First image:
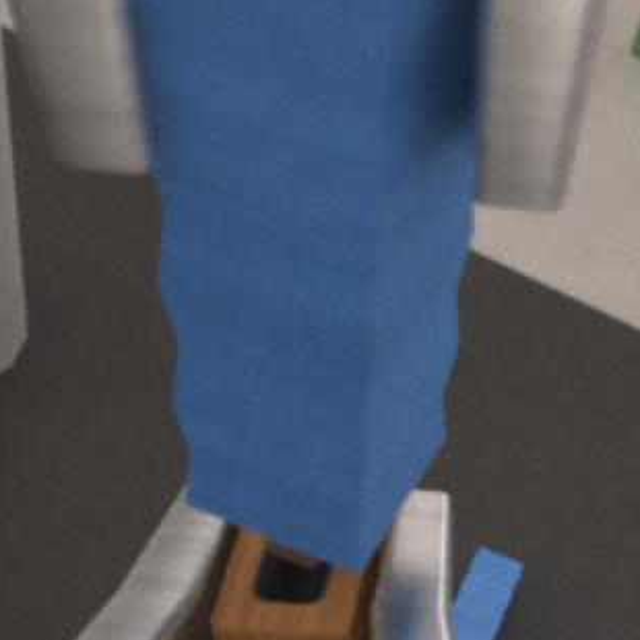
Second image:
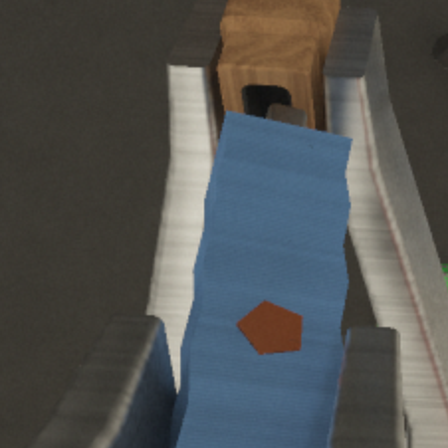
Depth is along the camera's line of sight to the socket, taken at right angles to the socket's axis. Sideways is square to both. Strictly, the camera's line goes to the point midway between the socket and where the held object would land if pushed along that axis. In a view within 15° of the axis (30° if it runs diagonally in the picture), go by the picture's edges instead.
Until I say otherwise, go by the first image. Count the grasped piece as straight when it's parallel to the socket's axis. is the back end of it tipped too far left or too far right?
right

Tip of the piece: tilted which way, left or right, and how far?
5° to the left

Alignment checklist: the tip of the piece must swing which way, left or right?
right

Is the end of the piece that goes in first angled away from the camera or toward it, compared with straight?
away

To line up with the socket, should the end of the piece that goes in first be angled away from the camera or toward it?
toward

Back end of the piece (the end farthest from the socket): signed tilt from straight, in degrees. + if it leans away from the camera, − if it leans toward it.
-2°

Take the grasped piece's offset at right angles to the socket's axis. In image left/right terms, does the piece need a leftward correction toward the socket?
Yes

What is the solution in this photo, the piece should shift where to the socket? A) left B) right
A

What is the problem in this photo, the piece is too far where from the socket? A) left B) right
B

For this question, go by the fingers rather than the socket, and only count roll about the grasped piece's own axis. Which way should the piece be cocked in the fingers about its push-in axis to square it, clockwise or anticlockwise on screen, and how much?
anticlockwise, 17°

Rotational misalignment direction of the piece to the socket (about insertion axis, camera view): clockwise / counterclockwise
clockwise
